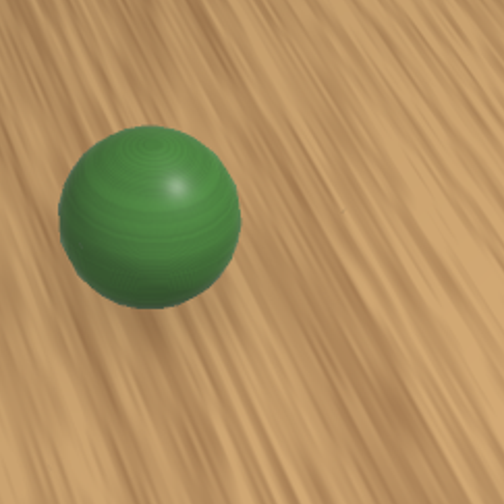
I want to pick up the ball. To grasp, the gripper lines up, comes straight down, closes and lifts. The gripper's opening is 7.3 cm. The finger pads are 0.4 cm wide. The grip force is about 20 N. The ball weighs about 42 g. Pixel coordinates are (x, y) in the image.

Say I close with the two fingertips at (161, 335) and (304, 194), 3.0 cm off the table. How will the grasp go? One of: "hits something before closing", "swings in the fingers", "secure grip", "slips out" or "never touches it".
never touches it
